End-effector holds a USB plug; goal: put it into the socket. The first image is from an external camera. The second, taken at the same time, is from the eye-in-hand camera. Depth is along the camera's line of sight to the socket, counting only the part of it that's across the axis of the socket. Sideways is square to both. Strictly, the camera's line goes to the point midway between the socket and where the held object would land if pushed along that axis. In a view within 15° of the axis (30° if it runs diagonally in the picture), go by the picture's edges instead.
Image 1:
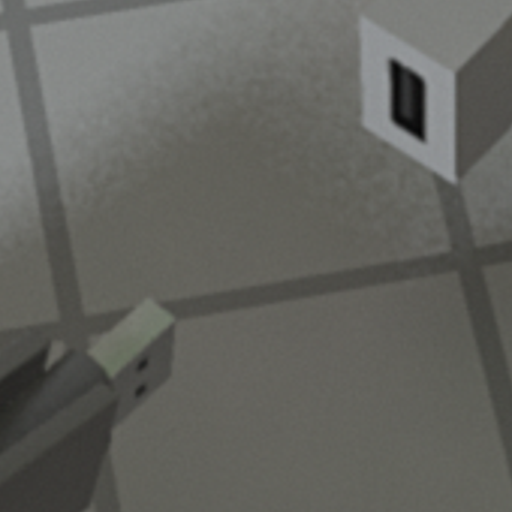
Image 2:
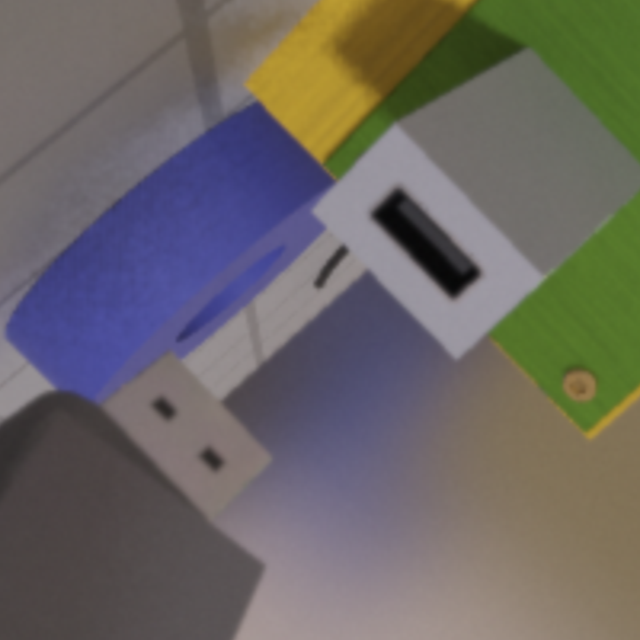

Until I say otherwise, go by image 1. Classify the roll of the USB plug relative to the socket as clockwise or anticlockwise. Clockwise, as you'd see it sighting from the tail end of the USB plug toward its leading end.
clockwise
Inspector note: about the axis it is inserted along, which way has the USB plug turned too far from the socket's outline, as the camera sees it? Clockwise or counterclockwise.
clockwise
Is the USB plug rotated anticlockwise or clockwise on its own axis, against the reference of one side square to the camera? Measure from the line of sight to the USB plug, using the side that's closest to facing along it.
anticlockwise
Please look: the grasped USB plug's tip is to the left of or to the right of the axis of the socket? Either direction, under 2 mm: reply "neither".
neither
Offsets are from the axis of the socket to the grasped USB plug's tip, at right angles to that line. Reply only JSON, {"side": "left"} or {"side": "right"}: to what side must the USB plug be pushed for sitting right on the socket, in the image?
{"side": "right"}
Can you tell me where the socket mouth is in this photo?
[408, 100]
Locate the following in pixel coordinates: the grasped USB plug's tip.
[160, 336]
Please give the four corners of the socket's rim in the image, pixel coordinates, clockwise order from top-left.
[390, 57], [424, 78], [425, 143], [392, 121]
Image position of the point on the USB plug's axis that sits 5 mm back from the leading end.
[131, 362]
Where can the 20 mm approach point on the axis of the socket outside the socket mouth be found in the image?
[303, 206]
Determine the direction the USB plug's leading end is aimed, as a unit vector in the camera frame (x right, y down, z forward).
[0.65, -0.51, 0.57]
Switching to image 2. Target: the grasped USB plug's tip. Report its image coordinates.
[205, 417]
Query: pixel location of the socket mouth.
[426, 243]
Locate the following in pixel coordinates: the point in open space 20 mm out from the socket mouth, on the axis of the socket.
[336, 310]
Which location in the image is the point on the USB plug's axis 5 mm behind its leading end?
[174, 445]
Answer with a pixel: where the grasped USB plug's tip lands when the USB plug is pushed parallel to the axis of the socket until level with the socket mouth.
[437, 243]
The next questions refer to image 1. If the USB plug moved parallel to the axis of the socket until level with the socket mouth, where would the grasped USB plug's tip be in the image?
[402, 92]
